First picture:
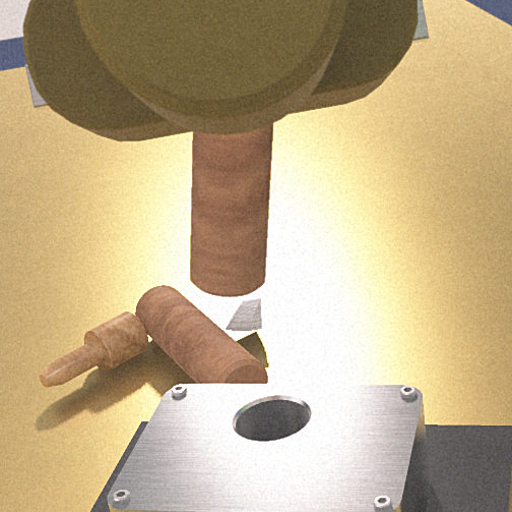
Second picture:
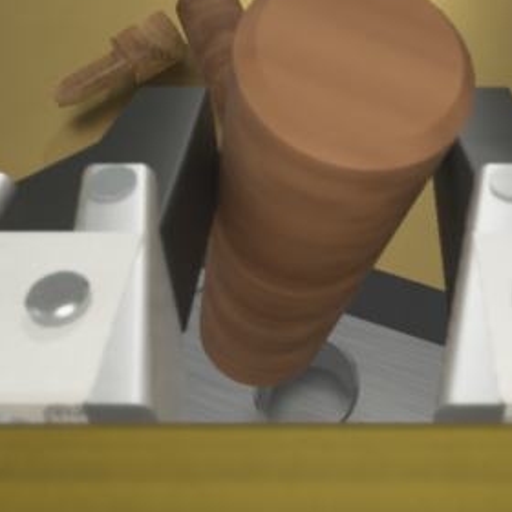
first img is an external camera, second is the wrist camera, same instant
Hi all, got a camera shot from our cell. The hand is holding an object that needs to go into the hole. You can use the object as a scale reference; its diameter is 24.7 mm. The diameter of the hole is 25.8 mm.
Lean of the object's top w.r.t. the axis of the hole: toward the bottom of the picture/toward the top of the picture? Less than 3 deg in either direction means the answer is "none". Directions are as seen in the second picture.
none
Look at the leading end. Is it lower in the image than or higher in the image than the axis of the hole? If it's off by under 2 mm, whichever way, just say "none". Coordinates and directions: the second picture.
none
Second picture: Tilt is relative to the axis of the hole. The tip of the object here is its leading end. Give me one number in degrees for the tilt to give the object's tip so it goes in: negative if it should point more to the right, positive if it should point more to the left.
-11°
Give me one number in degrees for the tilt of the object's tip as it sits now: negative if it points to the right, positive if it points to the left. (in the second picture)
+11°
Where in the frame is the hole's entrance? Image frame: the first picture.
(271, 417)
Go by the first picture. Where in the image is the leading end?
(227, 283)
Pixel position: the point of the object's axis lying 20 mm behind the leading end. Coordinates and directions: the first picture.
(229, 226)
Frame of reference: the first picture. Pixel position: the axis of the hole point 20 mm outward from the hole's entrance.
(263, 369)
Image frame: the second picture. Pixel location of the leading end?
(261, 325)
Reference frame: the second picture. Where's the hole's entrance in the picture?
(306, 383)
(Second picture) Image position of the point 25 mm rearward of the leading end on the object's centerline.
(277, 282)
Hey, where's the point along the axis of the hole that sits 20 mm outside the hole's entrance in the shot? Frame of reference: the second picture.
(303, 366)
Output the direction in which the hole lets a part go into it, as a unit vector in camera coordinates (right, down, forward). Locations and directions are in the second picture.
[-0.04, 0.49, 0.87]
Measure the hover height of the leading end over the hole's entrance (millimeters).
54
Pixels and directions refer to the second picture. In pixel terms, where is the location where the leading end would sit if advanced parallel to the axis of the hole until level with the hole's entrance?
(279, 384)
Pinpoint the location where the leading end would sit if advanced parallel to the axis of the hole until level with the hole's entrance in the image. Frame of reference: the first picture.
(251, 421)
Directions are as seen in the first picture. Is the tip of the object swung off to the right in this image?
No.
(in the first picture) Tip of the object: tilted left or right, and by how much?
Left by 11°
